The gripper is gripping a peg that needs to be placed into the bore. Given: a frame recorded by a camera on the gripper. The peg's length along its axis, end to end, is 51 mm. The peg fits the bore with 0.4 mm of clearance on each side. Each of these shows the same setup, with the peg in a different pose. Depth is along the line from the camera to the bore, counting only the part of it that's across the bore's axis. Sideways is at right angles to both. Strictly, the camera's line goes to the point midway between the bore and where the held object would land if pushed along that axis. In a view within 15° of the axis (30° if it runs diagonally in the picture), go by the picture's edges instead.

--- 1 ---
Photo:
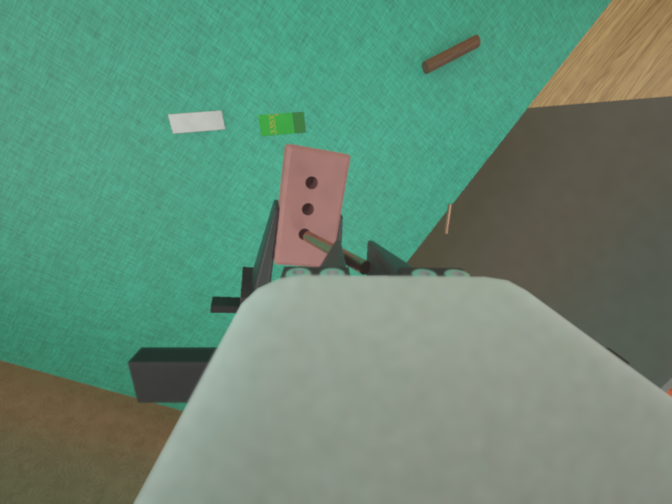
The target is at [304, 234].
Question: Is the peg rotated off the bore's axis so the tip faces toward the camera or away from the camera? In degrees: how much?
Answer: toward, 9 degrees
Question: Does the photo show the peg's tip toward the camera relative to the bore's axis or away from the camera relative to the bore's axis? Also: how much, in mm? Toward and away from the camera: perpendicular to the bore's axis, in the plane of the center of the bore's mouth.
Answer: toward, 1 mm
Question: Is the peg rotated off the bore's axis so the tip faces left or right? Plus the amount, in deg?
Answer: left, 16 degrees
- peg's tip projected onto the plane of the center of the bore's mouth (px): [305, 232]
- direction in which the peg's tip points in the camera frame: [-0.55, -0.30, 0.78]
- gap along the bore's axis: 9 mm

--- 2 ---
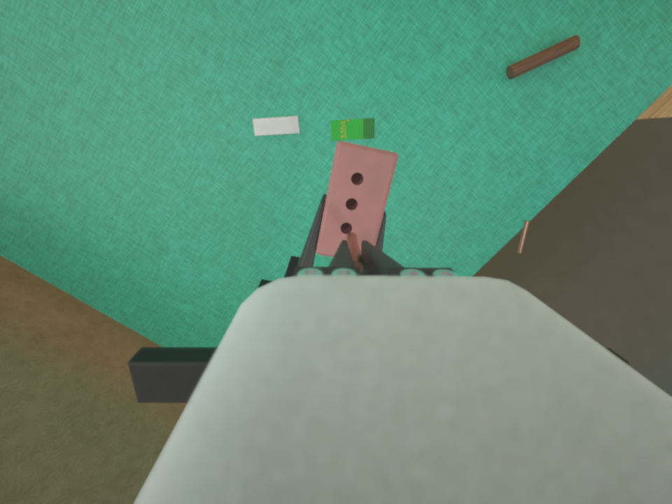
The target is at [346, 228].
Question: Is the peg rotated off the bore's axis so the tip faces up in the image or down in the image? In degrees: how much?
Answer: down, 1 degree
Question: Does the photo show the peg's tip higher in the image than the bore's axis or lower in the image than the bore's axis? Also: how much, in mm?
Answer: lower, 3 mm
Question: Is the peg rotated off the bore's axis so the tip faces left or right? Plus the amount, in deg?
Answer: right, 2 degrees
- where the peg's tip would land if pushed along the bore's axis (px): [350, 233]
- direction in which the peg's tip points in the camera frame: [0.02, -0.30, 0.95]
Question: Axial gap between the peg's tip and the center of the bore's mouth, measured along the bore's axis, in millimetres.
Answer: Hard to tell from nearly end-on: roughly 0 to 17 mm. A side view would help.

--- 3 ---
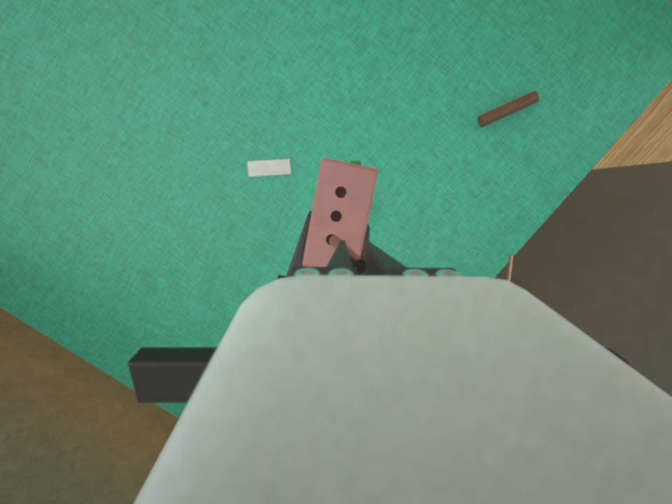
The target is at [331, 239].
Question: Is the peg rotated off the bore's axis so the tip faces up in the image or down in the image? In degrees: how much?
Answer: up, 6 degrees
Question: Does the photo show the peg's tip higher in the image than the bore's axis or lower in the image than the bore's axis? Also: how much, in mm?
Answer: higher, 1 mm
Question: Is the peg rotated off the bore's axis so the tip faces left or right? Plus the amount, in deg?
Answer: left, 10 degrees
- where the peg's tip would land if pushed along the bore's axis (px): [333, 237]
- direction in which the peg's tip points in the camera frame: [-0.21, -0.25, 0.95]
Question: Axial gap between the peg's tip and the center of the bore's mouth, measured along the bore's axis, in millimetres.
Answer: Hard to tell from nearly end-on: roughly 2 to 22 mm. A side view would help.

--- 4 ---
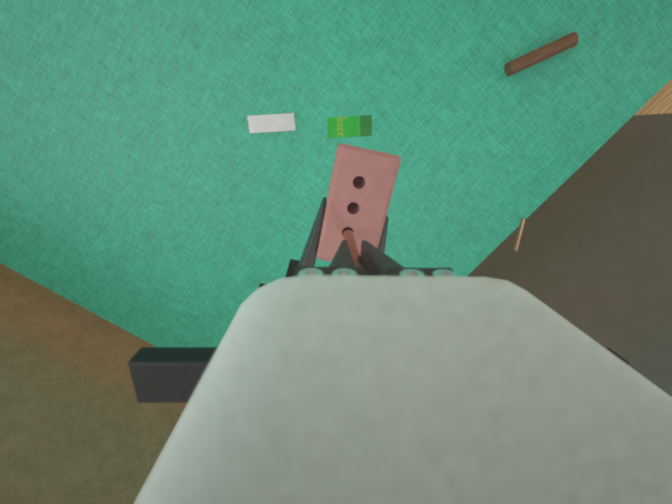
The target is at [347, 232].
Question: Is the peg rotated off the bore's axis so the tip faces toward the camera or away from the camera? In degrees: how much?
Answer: 0 degrees
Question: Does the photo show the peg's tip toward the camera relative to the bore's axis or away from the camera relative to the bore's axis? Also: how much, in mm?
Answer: 0 mm
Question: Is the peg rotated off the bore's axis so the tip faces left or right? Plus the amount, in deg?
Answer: 0 degrees
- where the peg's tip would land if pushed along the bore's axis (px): [347, 232]
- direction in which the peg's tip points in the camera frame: [-0.02, -0.34, 0.94]
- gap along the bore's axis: 5 mm

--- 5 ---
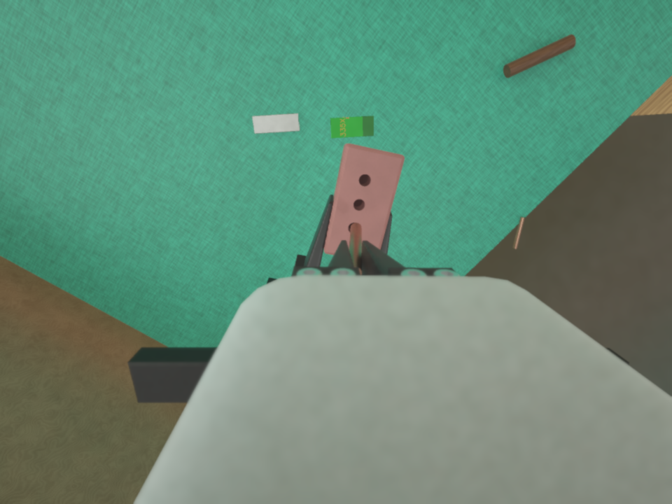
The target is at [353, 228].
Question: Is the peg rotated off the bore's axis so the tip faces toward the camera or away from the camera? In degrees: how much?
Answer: toward, 5 degrees
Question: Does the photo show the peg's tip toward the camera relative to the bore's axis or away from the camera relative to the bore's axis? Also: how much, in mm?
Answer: toward, 4 mm
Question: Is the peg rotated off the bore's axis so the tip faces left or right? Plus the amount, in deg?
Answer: right, 8 degrees
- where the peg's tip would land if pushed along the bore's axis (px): [353, 221]
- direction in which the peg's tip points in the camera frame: [0.08, -0.45, 0.89]
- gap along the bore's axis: 15 mm

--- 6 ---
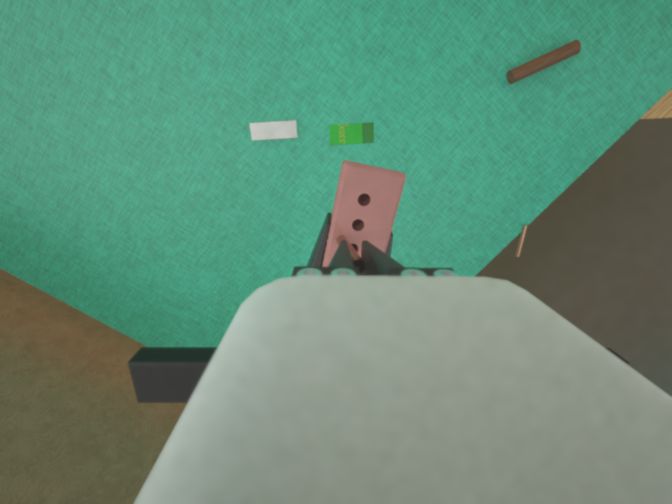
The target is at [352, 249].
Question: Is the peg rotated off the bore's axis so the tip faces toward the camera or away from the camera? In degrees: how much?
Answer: away, 4 degrees
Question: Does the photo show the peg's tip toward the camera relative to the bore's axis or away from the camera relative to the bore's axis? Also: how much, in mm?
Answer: toward, 7 mm
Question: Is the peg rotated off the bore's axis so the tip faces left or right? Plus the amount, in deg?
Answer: left, 6 degrees
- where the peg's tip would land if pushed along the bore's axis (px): [341, 239]
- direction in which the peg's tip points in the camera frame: [-0.11, -0.26, 0.96]
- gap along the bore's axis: 2 mm

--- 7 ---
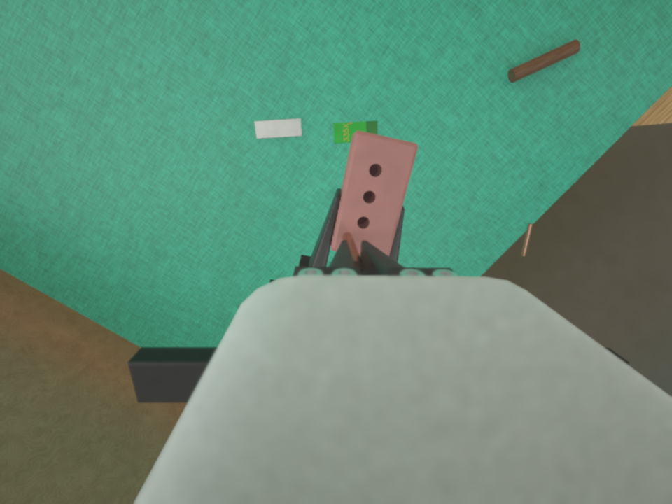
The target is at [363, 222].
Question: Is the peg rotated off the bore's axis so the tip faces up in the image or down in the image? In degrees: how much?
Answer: up, 1 degree
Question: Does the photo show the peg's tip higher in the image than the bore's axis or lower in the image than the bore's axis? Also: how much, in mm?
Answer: lower, 8 mm
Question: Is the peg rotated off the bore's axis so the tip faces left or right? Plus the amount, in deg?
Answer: left, 1 degree
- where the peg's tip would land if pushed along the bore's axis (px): [347, 236]
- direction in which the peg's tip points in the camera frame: [-0.03, -0.30, 0.95]
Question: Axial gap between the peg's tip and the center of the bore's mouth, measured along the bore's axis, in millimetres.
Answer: Hard to tell from nearly end-on: roughly 0 to 9 mm. A side view would help.

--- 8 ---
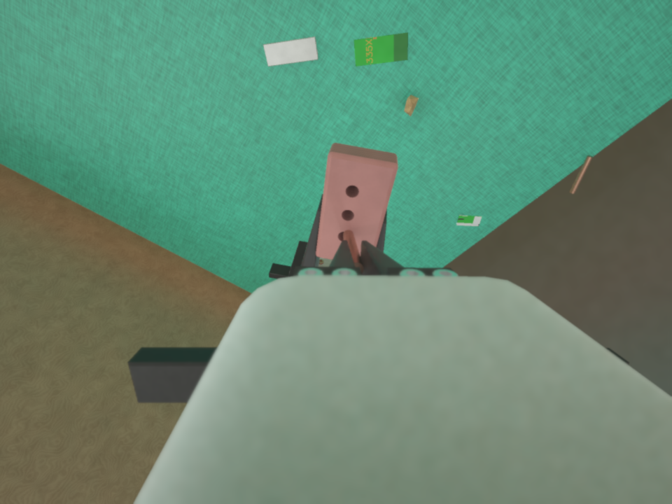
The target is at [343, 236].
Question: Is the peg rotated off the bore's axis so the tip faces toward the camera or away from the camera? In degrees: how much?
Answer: away, 19 degrees
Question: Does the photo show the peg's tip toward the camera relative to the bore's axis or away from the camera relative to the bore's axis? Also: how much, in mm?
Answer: toward, 3 mm
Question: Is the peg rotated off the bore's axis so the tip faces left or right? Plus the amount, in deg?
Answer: left, 6 degrees
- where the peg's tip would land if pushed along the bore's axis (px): [348, 232]
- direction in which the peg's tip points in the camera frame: [-0.02, -0.34, 0.94]
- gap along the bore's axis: 2 mm
